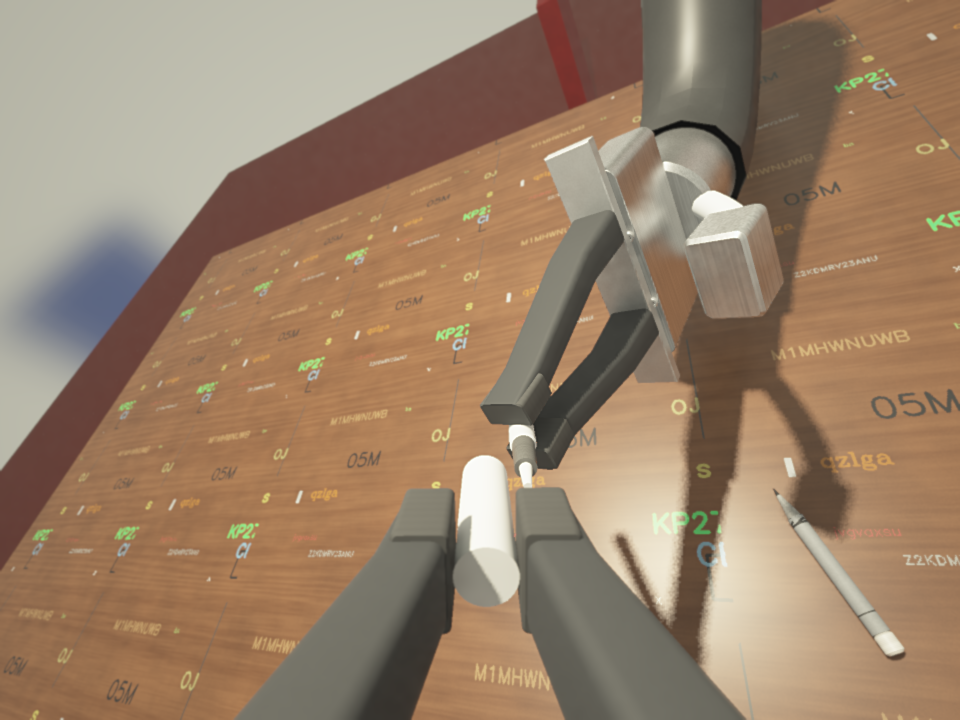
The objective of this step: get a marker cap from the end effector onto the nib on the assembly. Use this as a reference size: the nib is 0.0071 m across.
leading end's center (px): (485, 476)
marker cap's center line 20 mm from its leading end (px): (485, 516)
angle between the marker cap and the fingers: 0.0°
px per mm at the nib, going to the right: 3.9
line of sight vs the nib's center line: 31.1°
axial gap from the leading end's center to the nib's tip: 1.3 mm
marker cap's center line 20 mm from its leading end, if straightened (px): (482, 524)
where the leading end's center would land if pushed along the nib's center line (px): (485, 473)
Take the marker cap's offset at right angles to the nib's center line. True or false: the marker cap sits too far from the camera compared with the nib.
False
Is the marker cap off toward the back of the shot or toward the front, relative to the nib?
Toward the front
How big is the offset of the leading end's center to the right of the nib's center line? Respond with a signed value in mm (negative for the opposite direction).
-10.8
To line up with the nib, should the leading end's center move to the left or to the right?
right
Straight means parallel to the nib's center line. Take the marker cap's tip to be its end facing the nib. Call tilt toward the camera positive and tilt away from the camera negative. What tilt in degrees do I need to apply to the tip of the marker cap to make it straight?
+5.6°
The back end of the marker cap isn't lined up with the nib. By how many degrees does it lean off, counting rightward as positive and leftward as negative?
+2.1°
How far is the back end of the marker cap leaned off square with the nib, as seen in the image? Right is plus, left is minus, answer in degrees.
2.1°
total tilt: 6.0°
